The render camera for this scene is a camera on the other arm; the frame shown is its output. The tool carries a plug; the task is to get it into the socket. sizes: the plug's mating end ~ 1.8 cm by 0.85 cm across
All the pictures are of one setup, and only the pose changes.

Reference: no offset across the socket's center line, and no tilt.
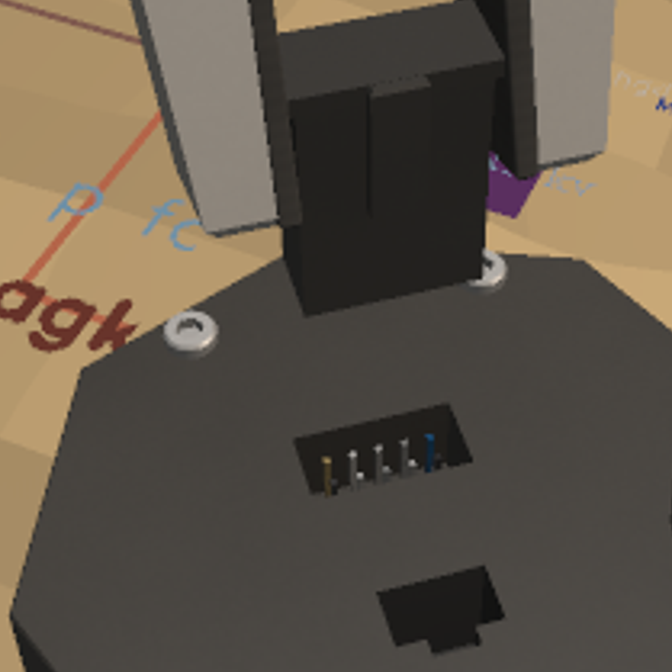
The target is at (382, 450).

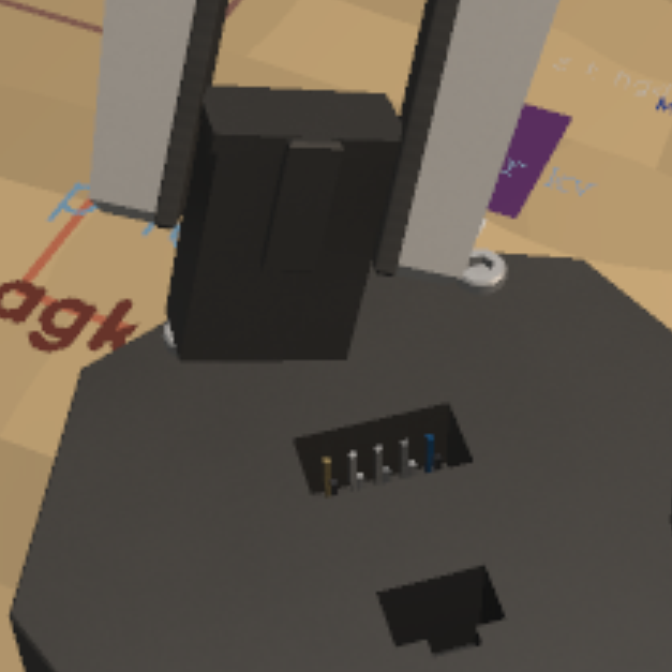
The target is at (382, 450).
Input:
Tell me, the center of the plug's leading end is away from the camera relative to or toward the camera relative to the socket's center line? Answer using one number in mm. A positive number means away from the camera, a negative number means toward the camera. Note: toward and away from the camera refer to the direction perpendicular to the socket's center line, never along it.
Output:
4
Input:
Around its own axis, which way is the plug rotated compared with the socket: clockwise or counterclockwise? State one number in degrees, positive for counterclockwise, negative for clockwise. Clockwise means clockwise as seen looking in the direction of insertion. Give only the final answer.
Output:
-2
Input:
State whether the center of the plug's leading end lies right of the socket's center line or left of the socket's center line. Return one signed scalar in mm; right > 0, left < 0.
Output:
-13
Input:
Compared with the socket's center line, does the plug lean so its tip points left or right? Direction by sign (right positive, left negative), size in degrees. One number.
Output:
-13
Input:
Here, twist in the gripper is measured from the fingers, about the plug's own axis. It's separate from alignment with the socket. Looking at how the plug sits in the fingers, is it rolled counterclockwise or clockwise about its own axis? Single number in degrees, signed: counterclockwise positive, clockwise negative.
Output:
19
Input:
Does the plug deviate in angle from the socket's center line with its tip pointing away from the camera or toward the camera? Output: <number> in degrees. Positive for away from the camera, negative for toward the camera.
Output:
-11
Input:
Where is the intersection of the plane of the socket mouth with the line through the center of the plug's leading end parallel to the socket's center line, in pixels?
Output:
(262, 424)

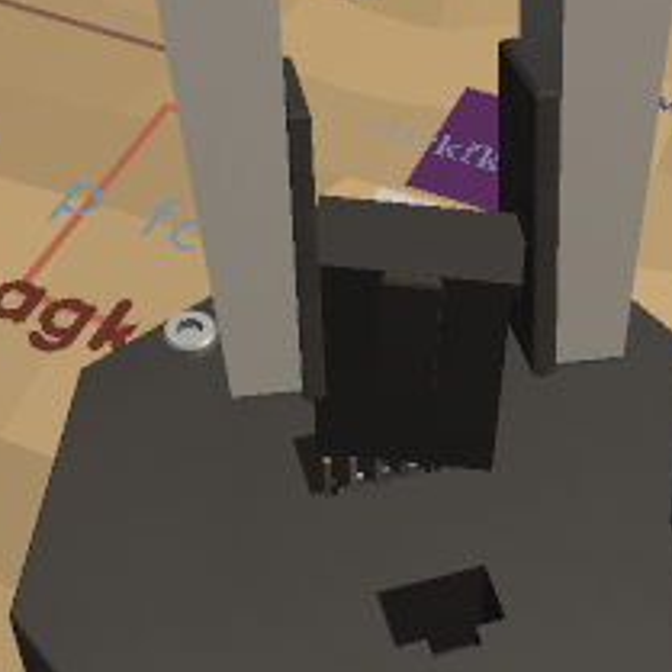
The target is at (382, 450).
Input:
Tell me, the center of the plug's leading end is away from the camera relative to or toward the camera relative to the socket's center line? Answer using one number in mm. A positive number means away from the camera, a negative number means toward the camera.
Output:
-7
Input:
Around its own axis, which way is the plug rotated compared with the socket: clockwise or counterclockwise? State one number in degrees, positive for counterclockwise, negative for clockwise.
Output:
-23
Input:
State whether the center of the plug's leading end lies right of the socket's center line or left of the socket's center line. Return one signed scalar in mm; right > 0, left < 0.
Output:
3
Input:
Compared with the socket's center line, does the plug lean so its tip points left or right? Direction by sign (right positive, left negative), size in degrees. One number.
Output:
-1
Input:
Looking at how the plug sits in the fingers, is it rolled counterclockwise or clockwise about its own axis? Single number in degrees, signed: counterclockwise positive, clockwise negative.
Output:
-16
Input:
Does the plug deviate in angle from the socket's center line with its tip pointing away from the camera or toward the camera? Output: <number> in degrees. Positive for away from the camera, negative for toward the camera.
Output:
0
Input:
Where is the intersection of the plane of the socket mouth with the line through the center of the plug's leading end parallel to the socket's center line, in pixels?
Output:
(406, 501)

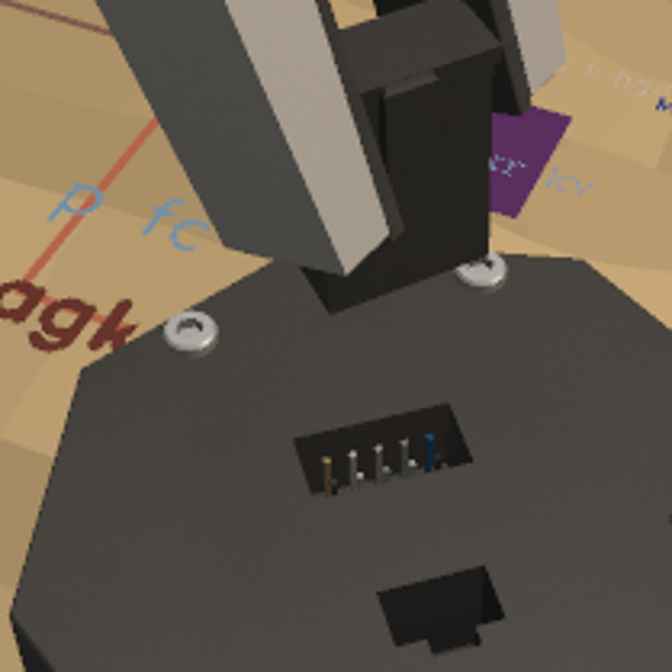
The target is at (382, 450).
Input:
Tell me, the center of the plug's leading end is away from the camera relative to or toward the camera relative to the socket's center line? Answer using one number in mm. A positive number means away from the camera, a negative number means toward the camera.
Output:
6
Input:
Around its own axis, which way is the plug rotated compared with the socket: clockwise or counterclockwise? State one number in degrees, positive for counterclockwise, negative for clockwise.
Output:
9
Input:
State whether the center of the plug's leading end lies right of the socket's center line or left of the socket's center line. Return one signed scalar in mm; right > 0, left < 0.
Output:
1
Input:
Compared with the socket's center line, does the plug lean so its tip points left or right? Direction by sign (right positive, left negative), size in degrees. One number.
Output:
2
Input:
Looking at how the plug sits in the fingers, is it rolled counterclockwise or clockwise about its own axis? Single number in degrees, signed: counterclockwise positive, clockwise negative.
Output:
-28
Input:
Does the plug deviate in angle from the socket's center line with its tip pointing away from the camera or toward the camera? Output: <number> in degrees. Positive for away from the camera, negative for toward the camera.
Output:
0
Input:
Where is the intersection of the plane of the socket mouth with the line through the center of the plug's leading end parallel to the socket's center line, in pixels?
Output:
(391, 406)

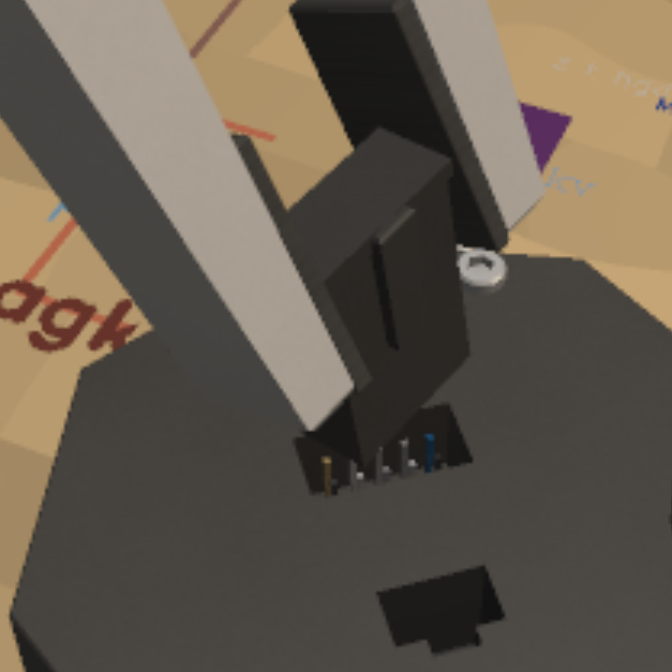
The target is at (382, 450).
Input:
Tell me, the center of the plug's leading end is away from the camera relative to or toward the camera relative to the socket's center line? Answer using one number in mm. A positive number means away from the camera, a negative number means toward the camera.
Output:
-2
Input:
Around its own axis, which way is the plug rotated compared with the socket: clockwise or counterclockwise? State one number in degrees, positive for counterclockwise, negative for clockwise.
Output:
34
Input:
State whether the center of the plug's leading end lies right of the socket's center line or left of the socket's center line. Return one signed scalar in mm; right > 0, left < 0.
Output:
1
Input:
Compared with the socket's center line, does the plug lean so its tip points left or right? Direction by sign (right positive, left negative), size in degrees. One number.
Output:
7
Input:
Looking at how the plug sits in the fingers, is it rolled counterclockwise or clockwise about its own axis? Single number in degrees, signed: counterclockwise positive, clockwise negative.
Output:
0
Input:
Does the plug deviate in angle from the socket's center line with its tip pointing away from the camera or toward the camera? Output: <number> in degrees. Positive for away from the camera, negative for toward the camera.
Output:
-1
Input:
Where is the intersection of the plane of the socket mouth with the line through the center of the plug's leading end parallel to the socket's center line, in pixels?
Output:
(387, 462)

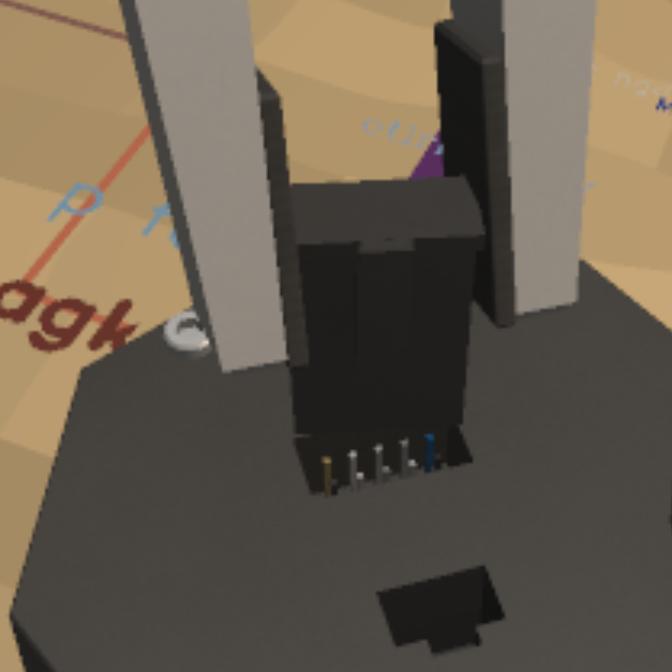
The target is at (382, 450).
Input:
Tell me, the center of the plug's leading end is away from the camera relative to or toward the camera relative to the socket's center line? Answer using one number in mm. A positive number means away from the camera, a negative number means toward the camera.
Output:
2
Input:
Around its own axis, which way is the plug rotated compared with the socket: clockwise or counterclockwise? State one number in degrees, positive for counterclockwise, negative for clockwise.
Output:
-11
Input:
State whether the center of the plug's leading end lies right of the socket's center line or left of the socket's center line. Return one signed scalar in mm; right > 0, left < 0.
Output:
-1
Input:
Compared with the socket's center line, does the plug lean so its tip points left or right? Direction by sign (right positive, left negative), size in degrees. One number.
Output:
-1
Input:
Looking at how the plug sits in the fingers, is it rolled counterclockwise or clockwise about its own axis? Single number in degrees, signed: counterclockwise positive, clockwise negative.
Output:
-11
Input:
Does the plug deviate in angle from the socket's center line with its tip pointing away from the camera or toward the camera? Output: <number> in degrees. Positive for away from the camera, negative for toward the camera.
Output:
-3
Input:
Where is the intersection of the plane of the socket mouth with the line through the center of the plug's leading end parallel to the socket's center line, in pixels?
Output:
(375, 435)

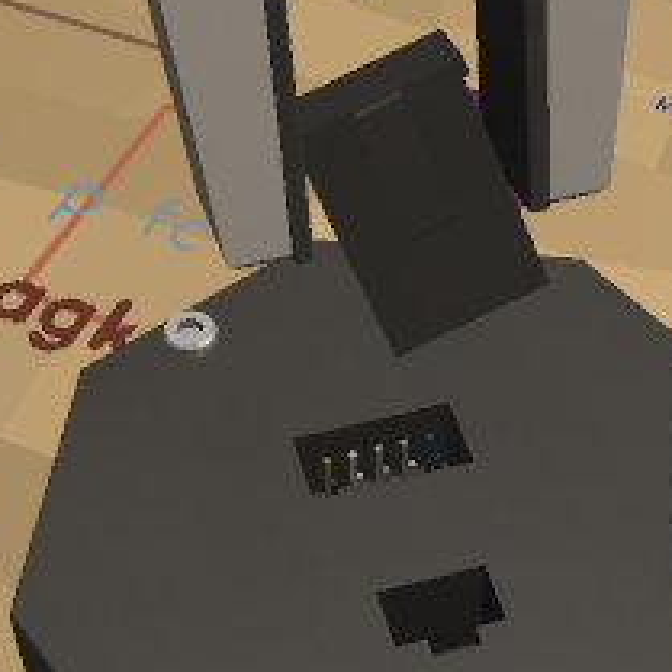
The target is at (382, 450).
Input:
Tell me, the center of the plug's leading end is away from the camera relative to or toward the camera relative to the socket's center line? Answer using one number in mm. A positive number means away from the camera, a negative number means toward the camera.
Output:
8
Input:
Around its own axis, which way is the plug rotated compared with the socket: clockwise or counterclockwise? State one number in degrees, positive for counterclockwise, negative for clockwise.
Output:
0
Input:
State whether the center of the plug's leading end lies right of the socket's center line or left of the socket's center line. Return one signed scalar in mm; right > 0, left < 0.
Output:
8
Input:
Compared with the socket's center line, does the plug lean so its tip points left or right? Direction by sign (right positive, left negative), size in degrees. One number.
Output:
23
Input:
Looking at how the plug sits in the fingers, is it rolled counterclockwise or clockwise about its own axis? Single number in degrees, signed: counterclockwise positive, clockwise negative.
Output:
-3
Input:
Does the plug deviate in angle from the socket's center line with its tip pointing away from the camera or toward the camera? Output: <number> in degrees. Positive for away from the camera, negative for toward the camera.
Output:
-14
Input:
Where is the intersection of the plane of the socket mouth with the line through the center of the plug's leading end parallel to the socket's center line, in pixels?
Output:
(458, 396)

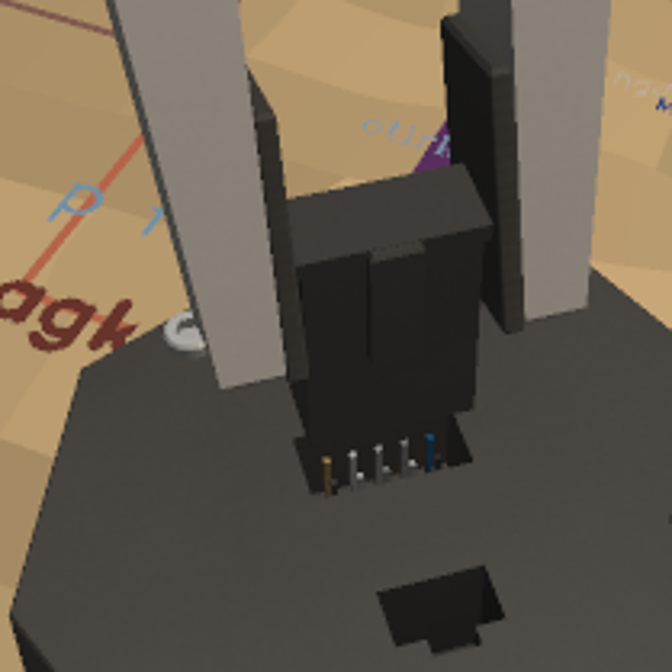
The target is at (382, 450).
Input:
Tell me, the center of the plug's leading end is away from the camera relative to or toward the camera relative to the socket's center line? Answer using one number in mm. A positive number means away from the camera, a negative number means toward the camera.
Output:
0
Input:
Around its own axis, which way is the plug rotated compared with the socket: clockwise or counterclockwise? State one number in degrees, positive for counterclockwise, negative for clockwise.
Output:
0
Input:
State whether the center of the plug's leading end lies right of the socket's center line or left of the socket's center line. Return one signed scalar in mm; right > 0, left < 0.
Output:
0
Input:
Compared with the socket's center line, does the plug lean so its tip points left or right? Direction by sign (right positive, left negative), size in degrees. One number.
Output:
0
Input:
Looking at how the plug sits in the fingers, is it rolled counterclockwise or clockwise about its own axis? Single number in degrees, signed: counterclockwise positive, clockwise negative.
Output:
0
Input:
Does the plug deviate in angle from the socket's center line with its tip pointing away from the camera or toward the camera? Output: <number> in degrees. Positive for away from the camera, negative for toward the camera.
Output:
0
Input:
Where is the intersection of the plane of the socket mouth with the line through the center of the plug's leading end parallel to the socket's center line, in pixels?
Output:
(381, 450)
